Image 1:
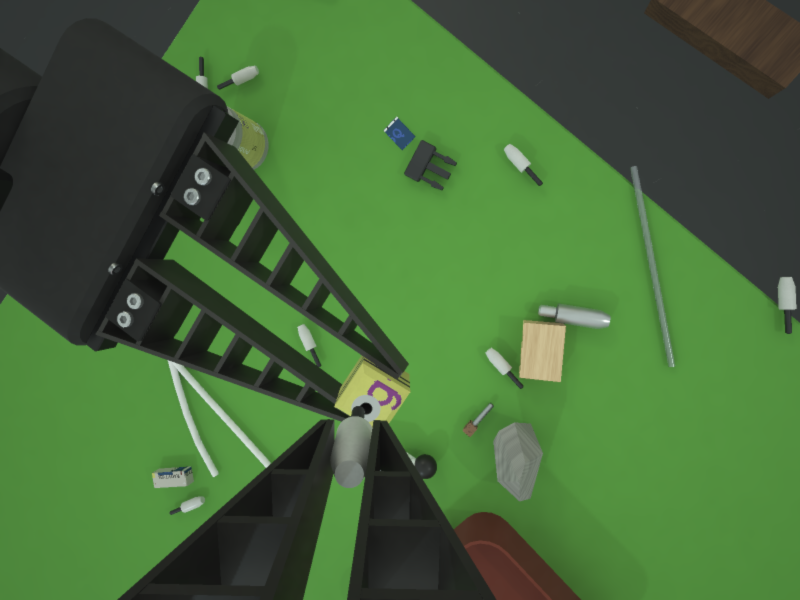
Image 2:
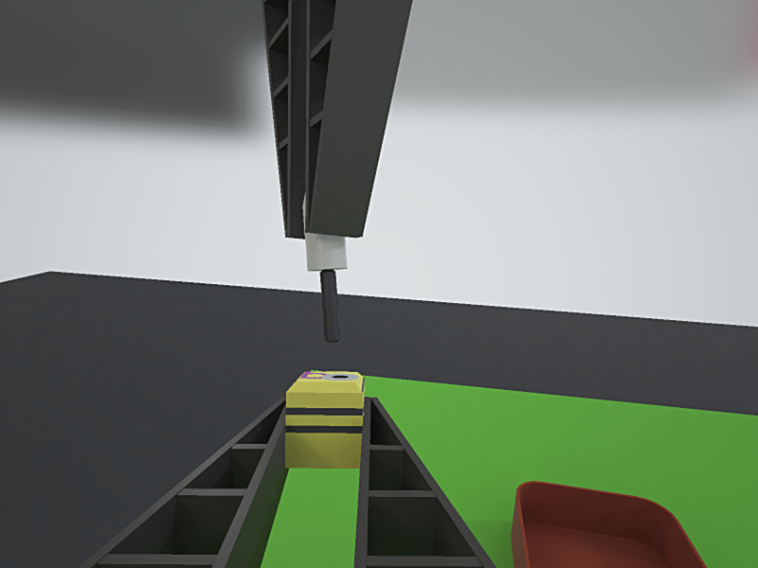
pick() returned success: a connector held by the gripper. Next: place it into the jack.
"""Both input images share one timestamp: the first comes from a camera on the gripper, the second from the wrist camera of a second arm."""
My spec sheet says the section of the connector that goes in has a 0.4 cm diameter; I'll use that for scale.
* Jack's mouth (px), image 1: (365, 408)
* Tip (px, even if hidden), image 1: (358, 411)
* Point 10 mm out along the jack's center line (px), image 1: (363, 421)
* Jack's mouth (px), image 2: (340, 376)
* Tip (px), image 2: (332, 341)
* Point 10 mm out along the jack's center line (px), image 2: (340, 337)
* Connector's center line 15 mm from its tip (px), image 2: (328, 281)
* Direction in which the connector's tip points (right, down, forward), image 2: [0.07, 1.00, 0.00]
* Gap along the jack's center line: 9.3 mm
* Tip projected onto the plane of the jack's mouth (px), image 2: (332, 379)
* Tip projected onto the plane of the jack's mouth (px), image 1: (360, 399)

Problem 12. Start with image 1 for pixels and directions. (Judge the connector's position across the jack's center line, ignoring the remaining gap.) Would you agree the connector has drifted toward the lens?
Yes

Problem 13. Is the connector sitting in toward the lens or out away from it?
in

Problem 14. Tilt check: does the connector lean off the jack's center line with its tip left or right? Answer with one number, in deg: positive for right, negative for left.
-1

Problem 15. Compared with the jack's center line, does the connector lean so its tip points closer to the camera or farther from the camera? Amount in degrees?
5° farther
